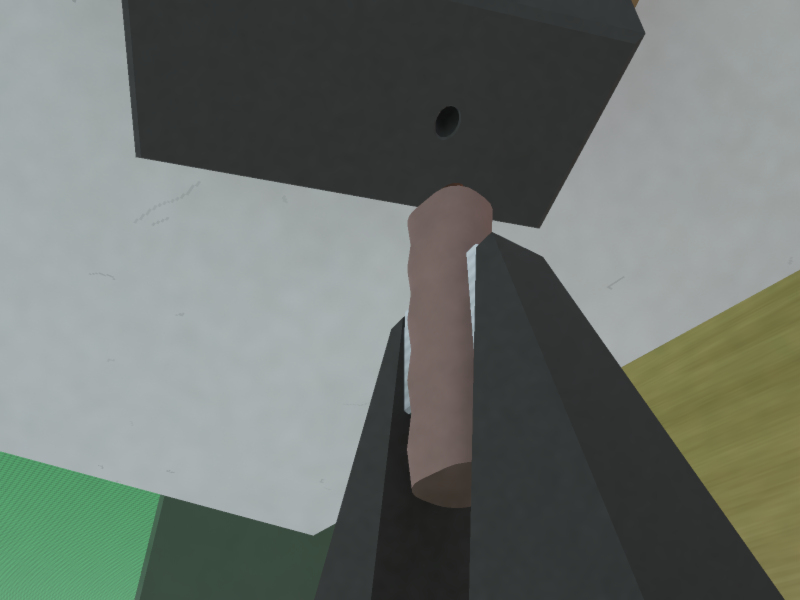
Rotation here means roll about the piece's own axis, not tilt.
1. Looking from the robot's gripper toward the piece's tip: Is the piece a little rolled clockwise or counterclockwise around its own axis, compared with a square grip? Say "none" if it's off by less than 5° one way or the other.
clockwise
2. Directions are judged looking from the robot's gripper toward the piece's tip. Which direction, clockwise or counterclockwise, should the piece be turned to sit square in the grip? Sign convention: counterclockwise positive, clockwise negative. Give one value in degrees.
9
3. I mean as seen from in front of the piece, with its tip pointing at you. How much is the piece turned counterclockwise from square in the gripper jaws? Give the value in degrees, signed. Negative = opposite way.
9
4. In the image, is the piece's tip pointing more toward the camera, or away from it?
away
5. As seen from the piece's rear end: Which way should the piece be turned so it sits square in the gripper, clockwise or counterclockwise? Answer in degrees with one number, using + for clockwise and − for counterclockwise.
-9
